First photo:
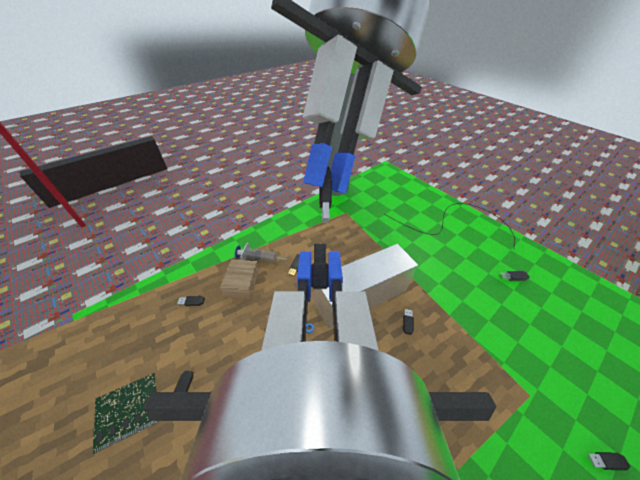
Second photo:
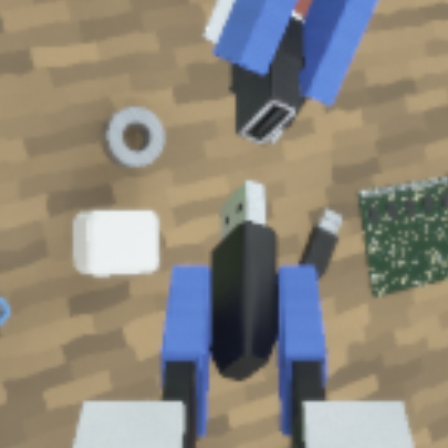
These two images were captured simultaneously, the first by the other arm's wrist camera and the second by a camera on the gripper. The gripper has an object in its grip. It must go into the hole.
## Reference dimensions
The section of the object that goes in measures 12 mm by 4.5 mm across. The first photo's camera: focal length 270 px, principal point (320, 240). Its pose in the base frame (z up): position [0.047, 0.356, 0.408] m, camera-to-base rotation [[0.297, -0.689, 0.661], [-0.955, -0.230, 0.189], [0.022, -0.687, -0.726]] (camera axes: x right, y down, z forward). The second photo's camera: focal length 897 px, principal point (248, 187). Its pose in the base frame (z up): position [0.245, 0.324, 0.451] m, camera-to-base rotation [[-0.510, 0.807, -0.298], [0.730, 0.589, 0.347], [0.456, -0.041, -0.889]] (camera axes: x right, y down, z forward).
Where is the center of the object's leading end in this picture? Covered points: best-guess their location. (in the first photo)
(325, 220)
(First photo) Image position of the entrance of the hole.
(320, 245)
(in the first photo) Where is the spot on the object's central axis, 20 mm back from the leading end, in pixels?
(325, 195)
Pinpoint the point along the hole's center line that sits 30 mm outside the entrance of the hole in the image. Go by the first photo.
(320, 205)
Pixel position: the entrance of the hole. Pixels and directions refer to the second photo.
(267, 122)
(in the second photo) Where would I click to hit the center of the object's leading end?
(242, 196)
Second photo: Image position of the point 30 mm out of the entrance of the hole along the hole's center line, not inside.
(269, 229)
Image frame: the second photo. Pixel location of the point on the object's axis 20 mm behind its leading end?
(242, 274)
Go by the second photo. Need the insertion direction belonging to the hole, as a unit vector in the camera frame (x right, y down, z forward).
[0.00, -0.79, 0.61]
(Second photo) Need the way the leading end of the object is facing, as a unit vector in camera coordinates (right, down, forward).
[-0.01, -0.80, 0.60]
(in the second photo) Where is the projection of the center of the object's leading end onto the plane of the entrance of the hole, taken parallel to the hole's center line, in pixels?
(242, 128)
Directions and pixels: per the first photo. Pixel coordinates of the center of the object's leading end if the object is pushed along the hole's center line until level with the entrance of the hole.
(325, 247)
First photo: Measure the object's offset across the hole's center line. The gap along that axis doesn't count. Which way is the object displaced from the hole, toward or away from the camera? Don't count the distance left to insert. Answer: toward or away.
away
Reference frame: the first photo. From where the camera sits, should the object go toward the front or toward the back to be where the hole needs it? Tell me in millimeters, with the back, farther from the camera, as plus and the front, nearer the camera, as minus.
-4.9 mm
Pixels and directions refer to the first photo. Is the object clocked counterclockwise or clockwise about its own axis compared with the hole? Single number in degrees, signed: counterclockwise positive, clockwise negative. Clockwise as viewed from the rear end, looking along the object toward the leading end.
+3
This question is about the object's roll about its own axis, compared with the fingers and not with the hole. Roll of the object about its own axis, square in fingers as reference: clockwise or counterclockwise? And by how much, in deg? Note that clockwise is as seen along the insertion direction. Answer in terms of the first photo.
30° clockwise
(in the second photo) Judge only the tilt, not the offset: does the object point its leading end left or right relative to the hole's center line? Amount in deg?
1° left
